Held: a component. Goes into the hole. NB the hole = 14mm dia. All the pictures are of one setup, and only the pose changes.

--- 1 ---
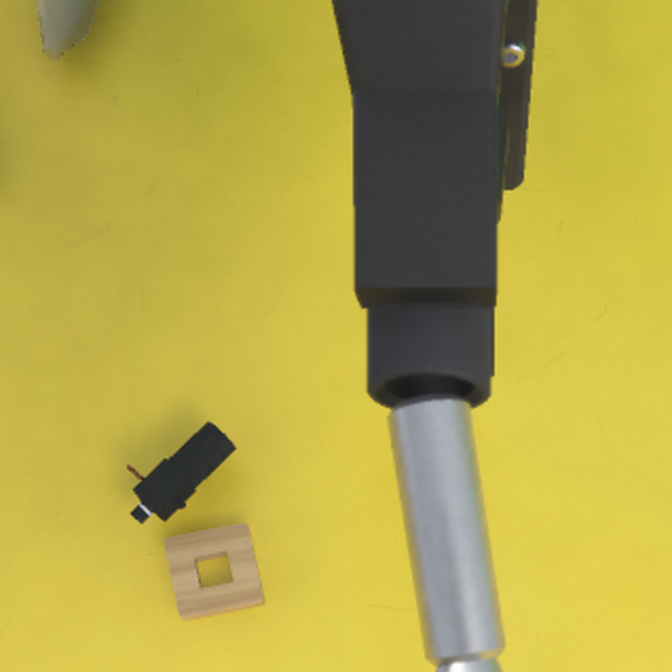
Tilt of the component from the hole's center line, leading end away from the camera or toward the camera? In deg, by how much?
toward, 4°
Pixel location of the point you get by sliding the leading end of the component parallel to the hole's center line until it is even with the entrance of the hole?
[427, 386]

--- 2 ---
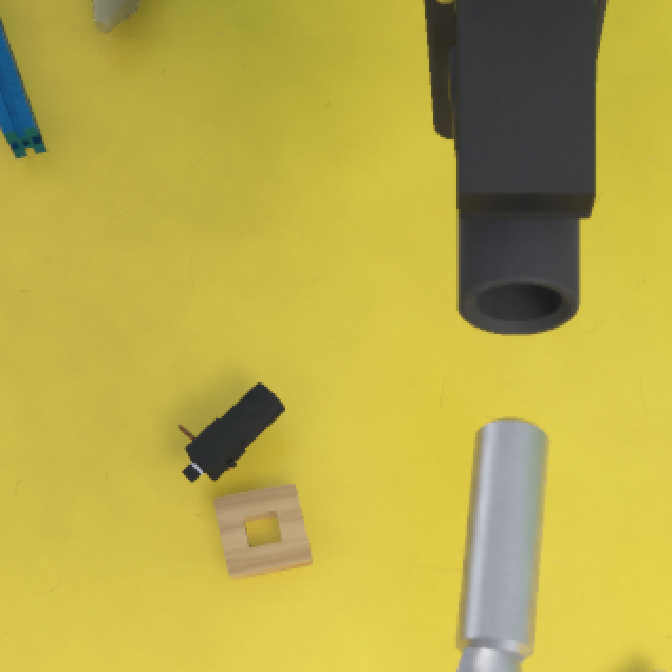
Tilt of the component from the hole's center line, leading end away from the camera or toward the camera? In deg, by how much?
away, 11°
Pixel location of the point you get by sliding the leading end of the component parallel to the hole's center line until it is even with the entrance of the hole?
[513, 337]

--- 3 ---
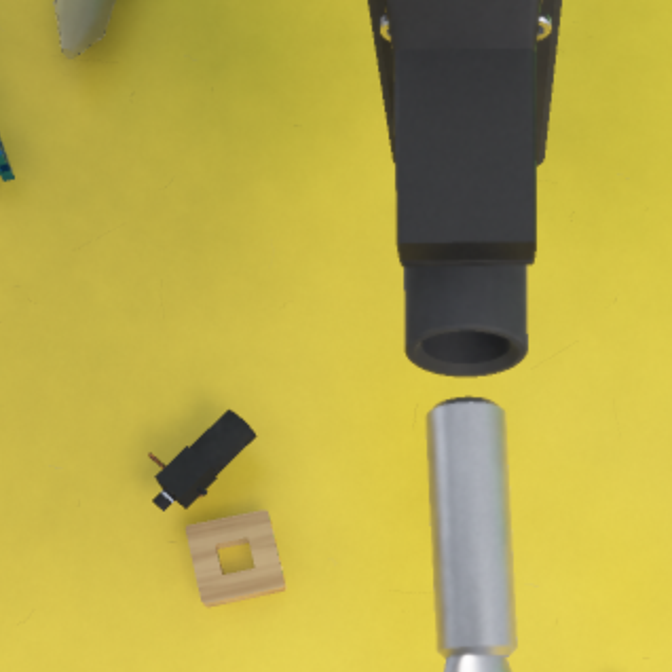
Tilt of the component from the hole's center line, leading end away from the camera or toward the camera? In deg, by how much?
0°
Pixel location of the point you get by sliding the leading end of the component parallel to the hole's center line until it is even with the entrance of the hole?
[464, 354]
